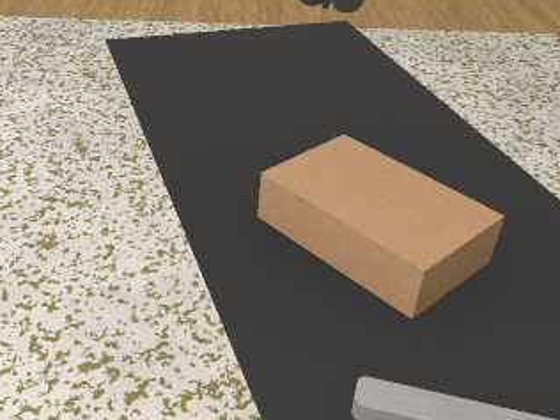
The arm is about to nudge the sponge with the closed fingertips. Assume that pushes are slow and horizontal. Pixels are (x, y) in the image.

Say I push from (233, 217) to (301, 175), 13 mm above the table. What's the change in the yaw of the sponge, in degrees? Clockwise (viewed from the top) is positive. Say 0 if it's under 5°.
30
